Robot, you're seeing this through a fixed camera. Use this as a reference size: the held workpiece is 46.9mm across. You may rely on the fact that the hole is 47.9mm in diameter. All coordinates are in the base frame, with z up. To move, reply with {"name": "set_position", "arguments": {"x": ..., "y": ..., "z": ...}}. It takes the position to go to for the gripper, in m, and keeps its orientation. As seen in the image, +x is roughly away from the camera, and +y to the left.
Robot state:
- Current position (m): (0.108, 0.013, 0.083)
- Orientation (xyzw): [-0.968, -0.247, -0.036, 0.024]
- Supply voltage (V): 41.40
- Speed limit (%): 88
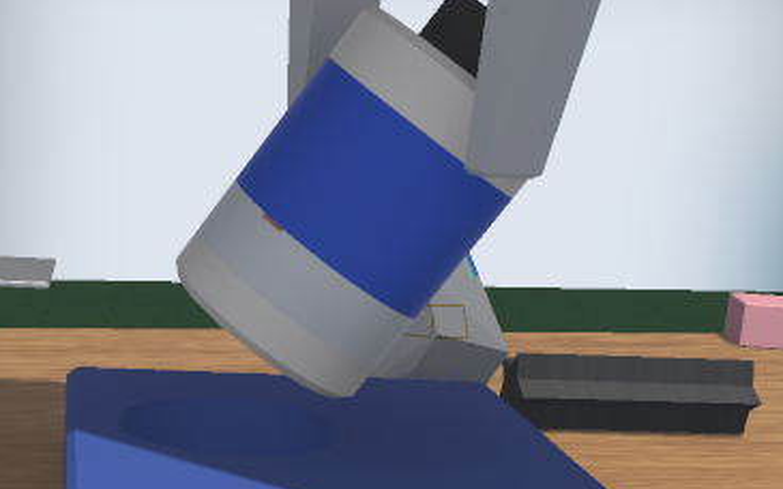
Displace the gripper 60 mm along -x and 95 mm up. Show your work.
Now at (0.108, 0.013, 0.083)
Move by (-0.060, 0.000, 0.095)
x: 0.108 - 0.060 = 0.048
y: 0.013 + 0.000 = 0.013
z: 0.083 + 0.095 = 0.178
So: {"name": "set_position", "arguments": {"x": 0.048, "y": 0.013, "z": 0.178}}
